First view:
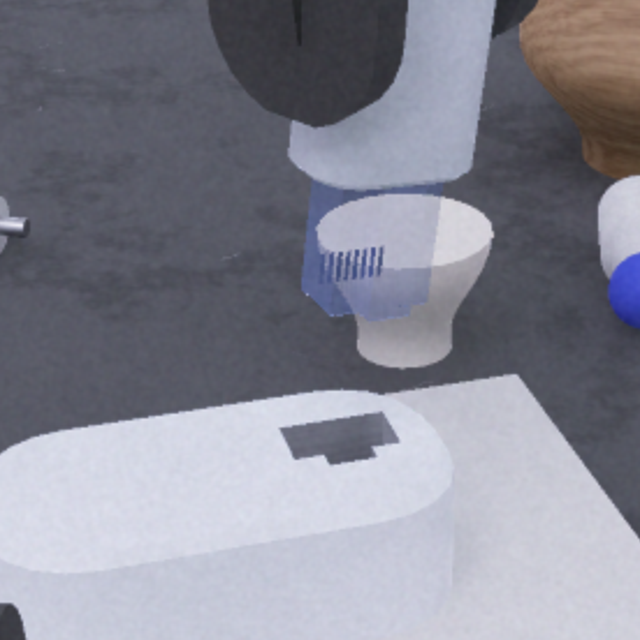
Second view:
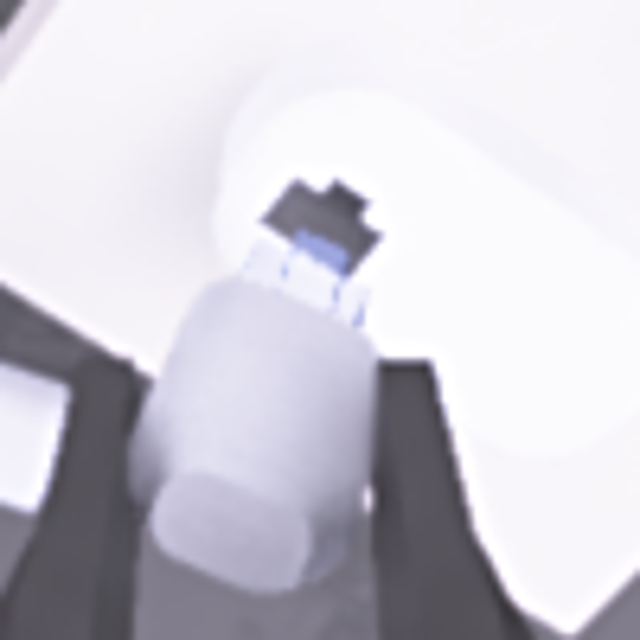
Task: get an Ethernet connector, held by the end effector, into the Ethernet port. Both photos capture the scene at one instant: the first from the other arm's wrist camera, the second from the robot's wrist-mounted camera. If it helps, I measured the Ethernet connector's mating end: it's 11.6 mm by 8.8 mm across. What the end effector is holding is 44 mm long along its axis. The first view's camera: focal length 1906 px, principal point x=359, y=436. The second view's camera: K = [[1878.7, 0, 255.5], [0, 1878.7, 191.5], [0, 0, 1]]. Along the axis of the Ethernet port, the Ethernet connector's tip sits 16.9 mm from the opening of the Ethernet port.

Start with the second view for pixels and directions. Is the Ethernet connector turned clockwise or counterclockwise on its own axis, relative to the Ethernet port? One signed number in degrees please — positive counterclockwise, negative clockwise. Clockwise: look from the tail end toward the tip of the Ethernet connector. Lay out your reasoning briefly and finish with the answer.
Across its tip, its midline runs from x=245, y=262 to x=356, y=313
Matched to the Ethernet port, that would run from x=251, y=252 to x=349, y=323
So it's rolled about 12° counterclockwise
Answer: +12

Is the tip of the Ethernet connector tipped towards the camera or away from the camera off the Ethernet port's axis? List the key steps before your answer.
If it were straight, the Ethernet connector would be seen about 28° from end-on
It's seen about 25° from end-on
Its tail end leans 28 - 25 = 3° towards the camera, so its tip points away from the camera
Answer: Away

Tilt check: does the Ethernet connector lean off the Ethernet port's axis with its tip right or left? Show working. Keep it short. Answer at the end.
Tip at x=300, y=288
30 mm back along its center line: x=257, y=440
If it were straight, that would be at x=293, y=466
The difference has a component of 37.0 px left
At about 12.54 px/mm, that's 37.0 / 12.54 = 3.0 mm
Its tail end leans asin(3.0 / 30) = 6° that way, so its tip points right
Answer: Right

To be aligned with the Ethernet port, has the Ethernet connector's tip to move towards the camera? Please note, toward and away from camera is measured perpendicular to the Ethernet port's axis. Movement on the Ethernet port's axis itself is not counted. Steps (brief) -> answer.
The second view: tip at x=300, y=288, Ethernet port at x=322, y=228
The first view: tip at x=363, y=297, Ethernet port at x=339, y=435
Let g be the gap along the axis, d the offset away from the second view's camera, and s the offset to the right in the second view
s ≈ -1.9 mm
In the second view it looks 5.6 mm out along the axis: 0.45 g + 0.89 d + 0.01 s = 5.6
In the first view it looks 14.5 mm out along the axis: 0.85 g + 0.34 d - 0.4 s = 14.5
Solving: g = 17.1 mm, d = -2.3 mm
Answer: No
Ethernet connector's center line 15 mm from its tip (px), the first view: x=379, y=164
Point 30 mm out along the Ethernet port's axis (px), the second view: x=318, y=380
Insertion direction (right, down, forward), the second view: [0.04, -0.43, 0.90]
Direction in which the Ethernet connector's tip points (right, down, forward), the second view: [0.14, -0.36, 0.92]
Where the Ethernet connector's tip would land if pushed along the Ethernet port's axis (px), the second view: x=303, y=209
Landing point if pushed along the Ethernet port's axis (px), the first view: x=365, y=434
